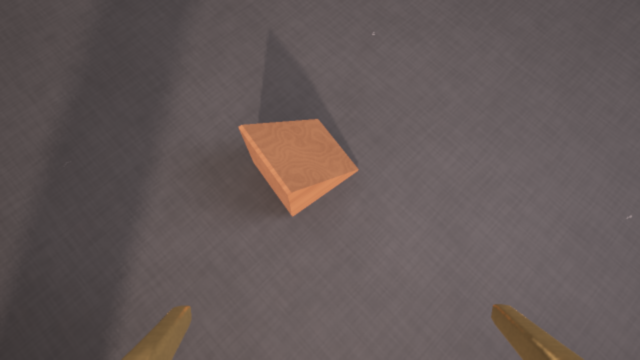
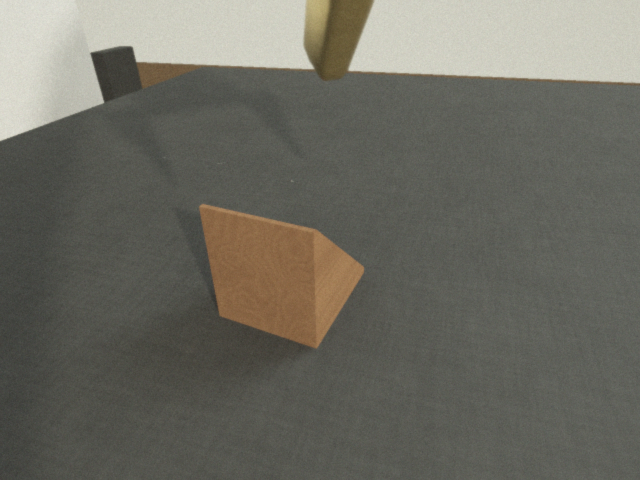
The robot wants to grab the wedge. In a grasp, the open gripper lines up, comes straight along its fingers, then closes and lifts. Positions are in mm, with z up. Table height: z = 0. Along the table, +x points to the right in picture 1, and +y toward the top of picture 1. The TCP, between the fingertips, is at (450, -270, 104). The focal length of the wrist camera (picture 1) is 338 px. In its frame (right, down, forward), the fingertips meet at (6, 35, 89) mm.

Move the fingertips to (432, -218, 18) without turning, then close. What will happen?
It slips out as the fingers close.
